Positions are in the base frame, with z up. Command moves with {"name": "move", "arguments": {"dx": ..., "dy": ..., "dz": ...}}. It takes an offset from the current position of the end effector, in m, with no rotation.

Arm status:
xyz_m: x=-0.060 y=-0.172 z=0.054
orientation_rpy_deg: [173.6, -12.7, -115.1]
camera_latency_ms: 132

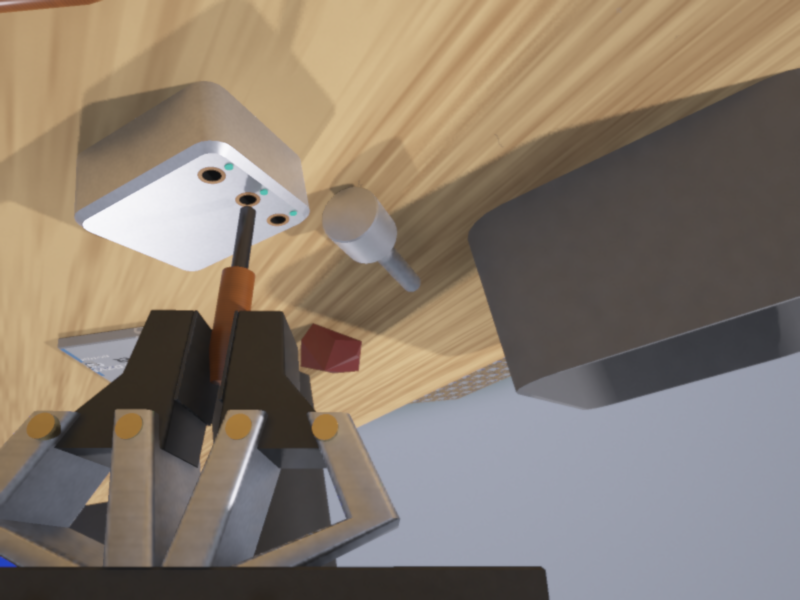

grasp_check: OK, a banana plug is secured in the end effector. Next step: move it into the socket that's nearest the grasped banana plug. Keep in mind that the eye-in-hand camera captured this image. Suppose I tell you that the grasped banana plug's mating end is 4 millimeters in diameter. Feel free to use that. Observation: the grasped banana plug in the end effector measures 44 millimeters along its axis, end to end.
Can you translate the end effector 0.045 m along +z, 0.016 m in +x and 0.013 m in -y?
{"name": "move", "arguments": {"dx": 0.016, "dy": -0.013, "dz": 0.045}}
